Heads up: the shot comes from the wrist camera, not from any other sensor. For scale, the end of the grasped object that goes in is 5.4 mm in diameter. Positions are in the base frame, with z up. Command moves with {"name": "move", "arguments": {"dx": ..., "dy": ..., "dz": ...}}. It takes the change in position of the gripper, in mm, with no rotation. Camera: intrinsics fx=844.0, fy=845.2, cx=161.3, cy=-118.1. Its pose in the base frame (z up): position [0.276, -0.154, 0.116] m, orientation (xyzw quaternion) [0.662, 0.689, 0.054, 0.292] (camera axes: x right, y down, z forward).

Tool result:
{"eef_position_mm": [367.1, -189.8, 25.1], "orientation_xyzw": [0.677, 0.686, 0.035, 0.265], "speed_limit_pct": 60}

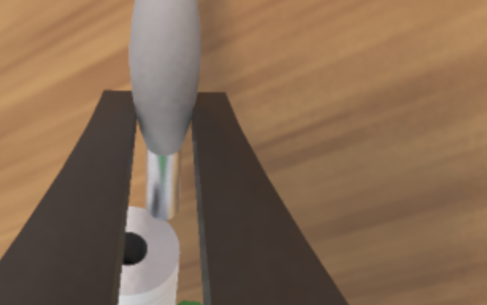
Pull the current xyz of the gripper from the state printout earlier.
[367.1, -189.8, 25.1]
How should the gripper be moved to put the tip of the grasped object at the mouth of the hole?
{"name": "move", "arguments": {"dx": 2.2, "dy": -3.4, "dz": 6.5}}
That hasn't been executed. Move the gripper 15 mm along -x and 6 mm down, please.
{"name": "move", "arguments": {"dx": -15.0, "dy": 0.0, "dz": -6.0}}
